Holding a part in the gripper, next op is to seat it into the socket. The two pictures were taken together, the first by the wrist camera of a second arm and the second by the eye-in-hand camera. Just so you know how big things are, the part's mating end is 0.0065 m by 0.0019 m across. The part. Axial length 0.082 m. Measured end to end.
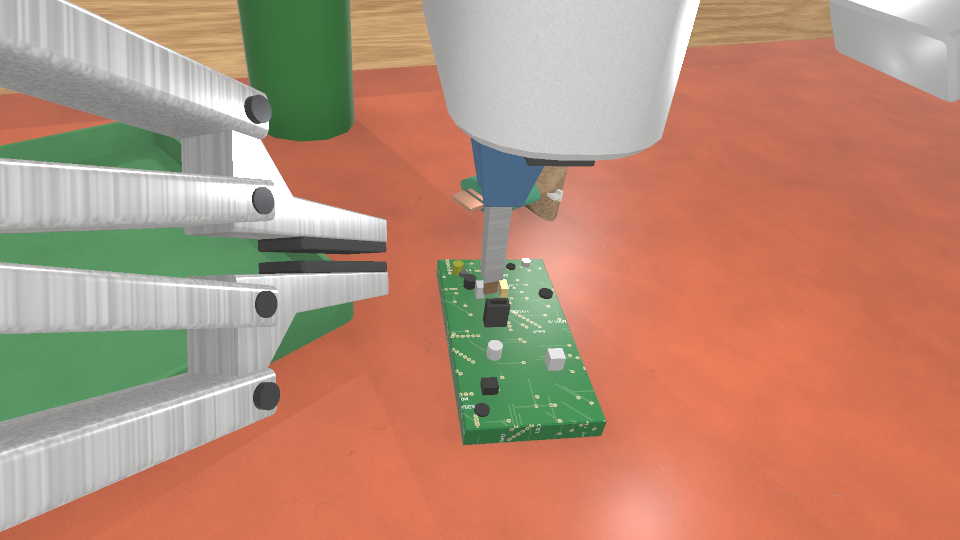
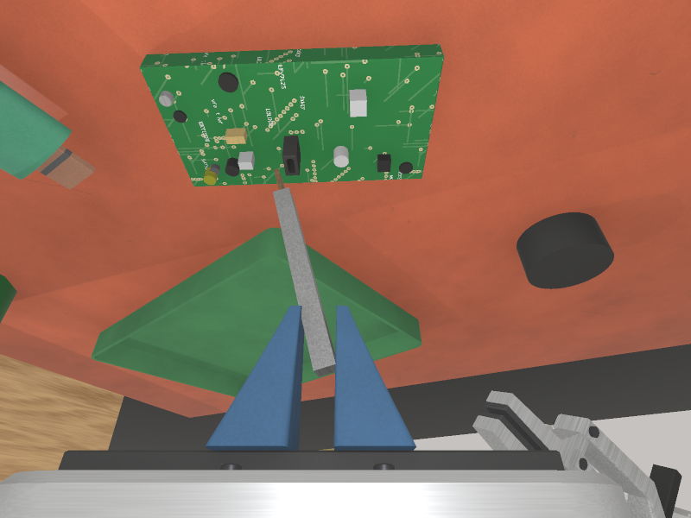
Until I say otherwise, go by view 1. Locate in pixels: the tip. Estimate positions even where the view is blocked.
[490, 292]
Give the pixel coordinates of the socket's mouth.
[498, 301]
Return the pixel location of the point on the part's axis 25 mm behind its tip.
[493, 257]
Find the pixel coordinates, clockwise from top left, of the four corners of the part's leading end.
[482, 291], [496, 289], [497, 292], [483, 295]
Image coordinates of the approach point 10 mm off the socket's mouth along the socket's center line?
[501, 284]
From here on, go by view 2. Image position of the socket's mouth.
[291, 166]
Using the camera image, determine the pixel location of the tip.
[278, 173]
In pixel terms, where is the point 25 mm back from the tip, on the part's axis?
[290, 222]
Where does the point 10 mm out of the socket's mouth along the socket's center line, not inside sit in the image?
[289, 183]
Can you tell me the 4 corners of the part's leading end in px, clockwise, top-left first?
[273, 169], [278, 167], [282, 178], [277, 179]
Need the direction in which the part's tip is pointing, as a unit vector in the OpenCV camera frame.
[-0.26, -0.84, 0.48]
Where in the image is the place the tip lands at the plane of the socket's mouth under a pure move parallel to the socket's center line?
[278, 172]
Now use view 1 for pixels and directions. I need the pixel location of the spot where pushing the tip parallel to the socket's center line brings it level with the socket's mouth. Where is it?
[489, 293]
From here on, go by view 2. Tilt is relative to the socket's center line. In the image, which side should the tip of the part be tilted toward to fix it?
Right
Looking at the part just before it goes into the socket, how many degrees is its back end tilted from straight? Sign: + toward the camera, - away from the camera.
-3°
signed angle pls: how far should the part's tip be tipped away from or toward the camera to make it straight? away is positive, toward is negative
+3°
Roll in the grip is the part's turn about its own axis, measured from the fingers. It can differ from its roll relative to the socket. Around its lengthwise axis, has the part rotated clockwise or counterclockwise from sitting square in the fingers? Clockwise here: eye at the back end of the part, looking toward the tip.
counterclockwise
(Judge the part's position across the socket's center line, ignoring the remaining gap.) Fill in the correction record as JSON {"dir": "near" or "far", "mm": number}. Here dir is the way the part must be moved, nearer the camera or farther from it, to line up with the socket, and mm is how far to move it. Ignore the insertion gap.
{"dir": "near", "mm": 4}
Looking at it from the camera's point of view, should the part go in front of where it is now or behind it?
front
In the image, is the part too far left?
Yes
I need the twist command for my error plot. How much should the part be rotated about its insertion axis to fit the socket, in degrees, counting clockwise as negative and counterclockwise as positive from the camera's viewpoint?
-7°
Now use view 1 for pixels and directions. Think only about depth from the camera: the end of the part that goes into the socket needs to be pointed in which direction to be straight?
Toward the camera
